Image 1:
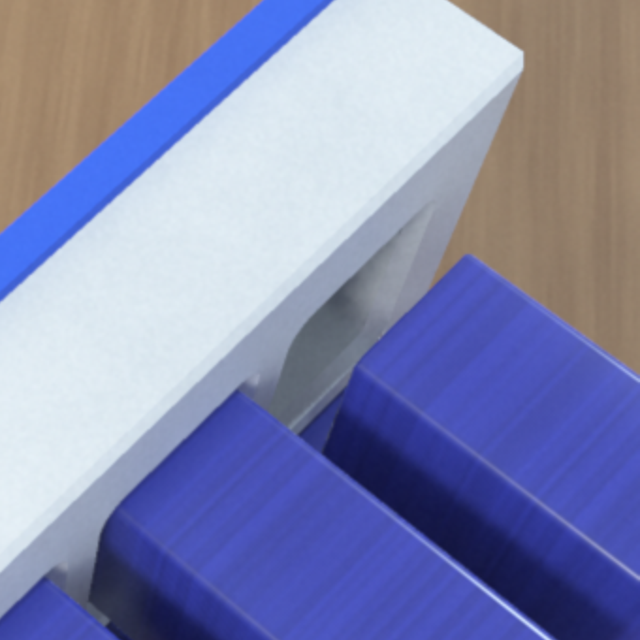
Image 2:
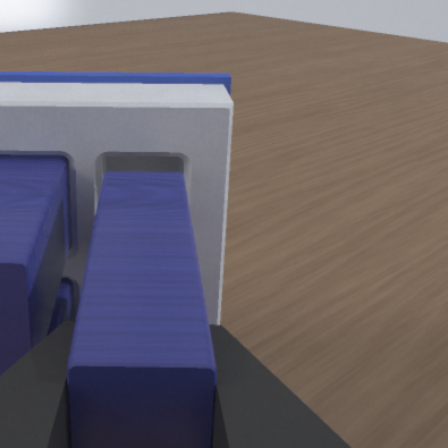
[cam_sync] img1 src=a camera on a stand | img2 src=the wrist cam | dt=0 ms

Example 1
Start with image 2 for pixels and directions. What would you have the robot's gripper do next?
It's lined up and straight, so push it straight in.
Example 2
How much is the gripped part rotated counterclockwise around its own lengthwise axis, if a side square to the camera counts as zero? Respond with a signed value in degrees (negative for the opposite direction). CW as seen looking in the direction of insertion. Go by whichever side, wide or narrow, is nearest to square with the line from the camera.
0
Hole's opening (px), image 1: (341, 336)
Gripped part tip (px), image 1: (386, 368)
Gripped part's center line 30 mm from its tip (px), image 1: (594, 526)
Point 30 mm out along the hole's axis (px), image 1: (545, 491)
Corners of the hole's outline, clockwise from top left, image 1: (302, 330), (427, 208), (374, 341), (261, 453)
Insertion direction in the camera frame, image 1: [-0.71, -0.63, 0.31]
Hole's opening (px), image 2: (142, 208)
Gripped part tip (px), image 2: (143, 220)
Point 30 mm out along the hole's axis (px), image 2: (141, 272)
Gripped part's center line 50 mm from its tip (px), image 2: (141, 361)
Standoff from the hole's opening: 6.7 mm
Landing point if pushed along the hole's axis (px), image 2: (143, 208)
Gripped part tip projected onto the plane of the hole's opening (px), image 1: (342, 334)
